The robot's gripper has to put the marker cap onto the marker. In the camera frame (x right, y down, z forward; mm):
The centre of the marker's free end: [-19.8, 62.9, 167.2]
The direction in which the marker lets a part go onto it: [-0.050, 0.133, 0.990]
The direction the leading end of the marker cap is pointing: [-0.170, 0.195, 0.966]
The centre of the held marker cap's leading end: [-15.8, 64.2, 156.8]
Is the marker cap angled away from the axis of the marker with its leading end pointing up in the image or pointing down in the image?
Down
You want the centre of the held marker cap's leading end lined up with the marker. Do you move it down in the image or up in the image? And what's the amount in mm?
Up, 2.7 mm
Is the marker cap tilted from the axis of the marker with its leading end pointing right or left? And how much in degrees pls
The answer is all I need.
Left, 7°
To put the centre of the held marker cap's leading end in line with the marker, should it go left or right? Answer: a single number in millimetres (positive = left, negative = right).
+3.5
